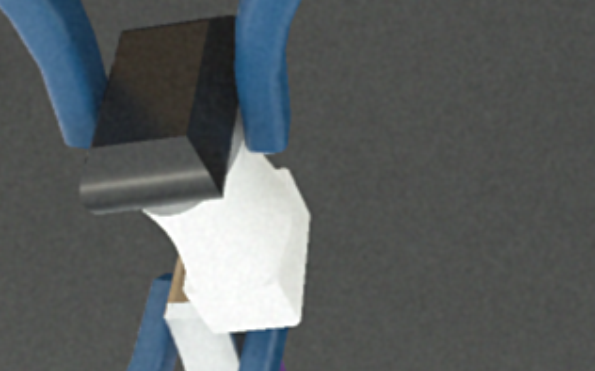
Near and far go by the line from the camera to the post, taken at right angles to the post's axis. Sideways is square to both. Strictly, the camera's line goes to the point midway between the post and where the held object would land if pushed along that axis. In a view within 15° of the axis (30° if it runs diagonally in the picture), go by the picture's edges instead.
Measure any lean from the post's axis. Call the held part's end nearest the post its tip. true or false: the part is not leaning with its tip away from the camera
false
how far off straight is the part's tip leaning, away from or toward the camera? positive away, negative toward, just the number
+4°
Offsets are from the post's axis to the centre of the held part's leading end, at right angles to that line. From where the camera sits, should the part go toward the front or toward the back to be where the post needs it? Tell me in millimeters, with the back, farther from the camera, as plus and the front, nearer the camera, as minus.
+9 mm
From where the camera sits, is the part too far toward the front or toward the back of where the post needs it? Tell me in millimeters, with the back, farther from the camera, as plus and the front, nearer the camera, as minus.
-9 mm
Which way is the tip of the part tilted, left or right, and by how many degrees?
Right, 9 degrees
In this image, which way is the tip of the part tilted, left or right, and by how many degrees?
Right, 9 degrees
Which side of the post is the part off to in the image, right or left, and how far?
Right, 11 mm
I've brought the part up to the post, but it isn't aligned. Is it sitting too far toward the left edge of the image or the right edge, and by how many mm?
The right edge, 11 mm
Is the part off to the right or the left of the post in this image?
The right
